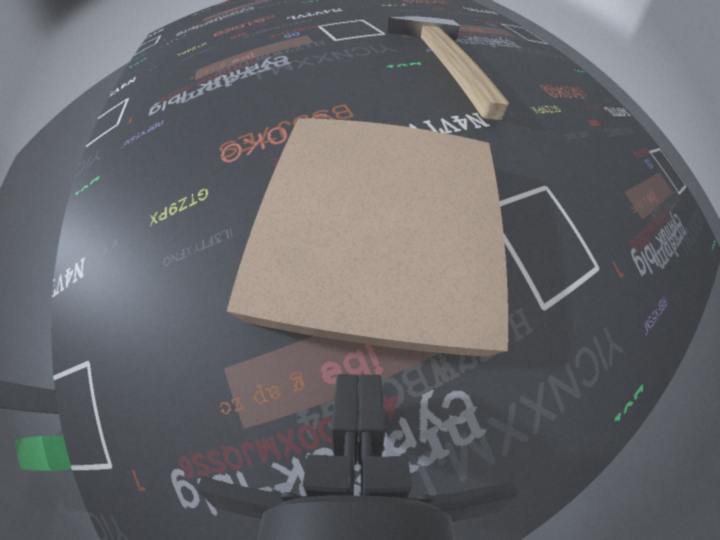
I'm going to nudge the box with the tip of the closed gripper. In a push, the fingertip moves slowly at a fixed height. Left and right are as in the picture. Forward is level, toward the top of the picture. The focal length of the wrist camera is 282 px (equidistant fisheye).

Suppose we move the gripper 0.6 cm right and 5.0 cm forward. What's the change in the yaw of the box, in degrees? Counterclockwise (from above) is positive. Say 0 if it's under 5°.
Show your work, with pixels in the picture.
The push goes from [358, 395] to [371, 288].
In the picture, it goes mostly up.
The center of mass is at [382, 218].
The push's line passes through the center of mass.
Pushing up, through the center of mass, slides it with almost no turn.
Answer: 0
